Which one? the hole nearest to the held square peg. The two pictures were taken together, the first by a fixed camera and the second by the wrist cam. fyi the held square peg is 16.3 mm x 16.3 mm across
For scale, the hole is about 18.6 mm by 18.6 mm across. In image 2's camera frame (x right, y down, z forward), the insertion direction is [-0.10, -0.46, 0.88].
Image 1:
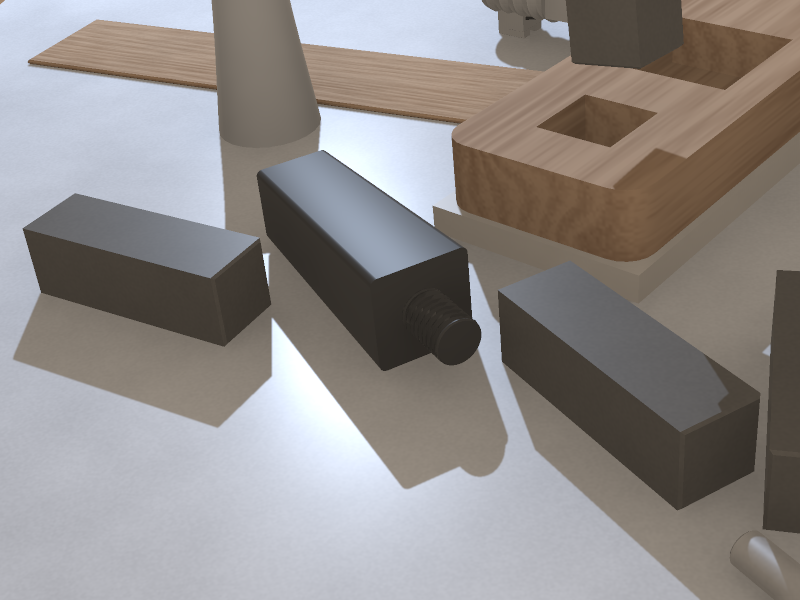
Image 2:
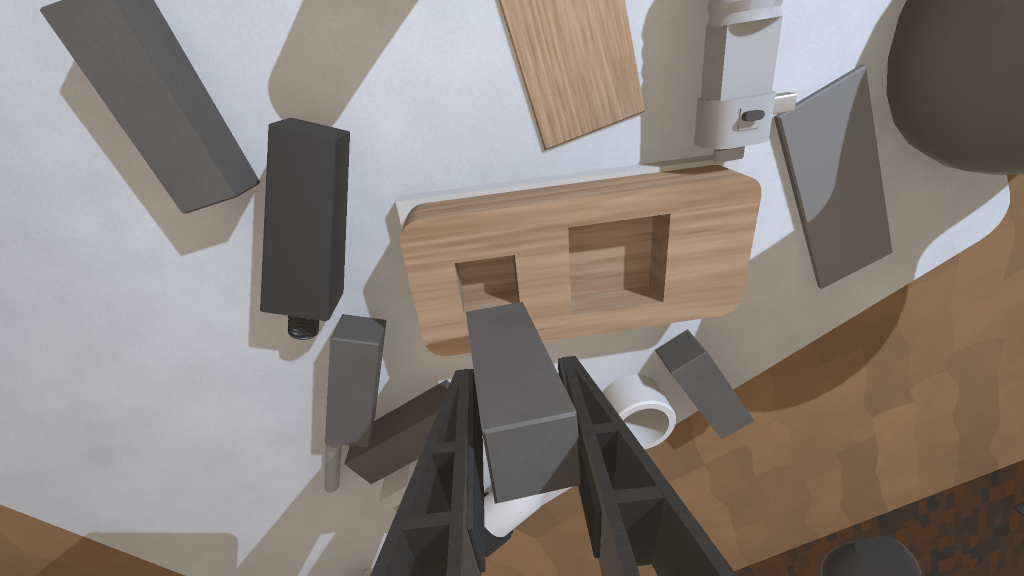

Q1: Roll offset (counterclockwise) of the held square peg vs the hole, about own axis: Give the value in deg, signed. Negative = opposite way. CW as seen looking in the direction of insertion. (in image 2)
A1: 0.0
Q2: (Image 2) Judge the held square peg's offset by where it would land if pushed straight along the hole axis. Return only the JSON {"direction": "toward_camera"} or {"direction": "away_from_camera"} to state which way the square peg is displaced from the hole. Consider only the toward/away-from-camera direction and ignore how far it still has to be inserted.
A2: {"direction": "away_from_camera"}
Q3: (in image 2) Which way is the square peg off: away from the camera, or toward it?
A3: away
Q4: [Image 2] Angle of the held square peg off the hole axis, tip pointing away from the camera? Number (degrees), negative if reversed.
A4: 8.1
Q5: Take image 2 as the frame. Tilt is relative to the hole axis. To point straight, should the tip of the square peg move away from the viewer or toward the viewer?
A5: toward
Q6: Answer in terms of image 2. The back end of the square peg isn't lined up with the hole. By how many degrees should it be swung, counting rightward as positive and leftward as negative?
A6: -3.6°
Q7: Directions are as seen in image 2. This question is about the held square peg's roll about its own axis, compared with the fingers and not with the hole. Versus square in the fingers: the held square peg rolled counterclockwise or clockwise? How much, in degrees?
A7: Counterclockwise, 0.7 degrees
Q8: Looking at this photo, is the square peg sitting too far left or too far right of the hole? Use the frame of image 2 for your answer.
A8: It's sitting too far right.
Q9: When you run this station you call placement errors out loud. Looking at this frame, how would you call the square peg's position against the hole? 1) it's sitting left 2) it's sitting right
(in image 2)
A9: 2
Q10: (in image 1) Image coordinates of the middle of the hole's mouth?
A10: [597, 119]
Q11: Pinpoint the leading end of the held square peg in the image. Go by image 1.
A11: [627, 55]
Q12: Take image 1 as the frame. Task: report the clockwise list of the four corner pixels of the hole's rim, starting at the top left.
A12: [535, 126], [585, 94], [658, 112], [610, 147]
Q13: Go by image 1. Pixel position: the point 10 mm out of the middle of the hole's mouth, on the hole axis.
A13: [596, 76]
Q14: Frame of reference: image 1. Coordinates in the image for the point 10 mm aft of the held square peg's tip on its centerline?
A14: [624, 6]
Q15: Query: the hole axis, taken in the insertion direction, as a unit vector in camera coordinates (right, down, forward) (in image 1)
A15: [0.09, 0.83, 0.55]
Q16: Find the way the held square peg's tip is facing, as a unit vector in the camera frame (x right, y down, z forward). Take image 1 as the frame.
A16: [0.15, 0.89, 0.42]
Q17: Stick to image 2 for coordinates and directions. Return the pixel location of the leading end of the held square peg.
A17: [498, 331]
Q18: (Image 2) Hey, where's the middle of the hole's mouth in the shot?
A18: [488, 285]
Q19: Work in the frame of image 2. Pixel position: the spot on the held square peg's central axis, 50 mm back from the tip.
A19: [533, 454]
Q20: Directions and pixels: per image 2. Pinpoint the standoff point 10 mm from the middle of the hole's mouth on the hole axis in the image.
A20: [490, 301]
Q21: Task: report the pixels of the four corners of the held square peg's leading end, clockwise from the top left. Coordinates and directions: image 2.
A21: [467, 312], [520, 303], [526, 349], [475, 359]
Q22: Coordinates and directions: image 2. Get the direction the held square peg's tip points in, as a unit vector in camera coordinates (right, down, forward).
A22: [-0.15, -0.32, 0.94]
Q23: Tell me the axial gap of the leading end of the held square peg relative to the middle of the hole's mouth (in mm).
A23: 15.8 mm
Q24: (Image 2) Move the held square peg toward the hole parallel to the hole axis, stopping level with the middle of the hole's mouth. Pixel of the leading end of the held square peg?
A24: [494, 304]
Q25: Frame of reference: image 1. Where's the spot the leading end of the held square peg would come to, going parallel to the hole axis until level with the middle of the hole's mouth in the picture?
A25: [627, 125]
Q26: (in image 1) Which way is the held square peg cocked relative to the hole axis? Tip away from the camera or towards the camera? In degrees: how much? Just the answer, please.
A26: Towards, 7.5 degrees
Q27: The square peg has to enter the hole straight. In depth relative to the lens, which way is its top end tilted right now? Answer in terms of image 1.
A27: Away from the lens
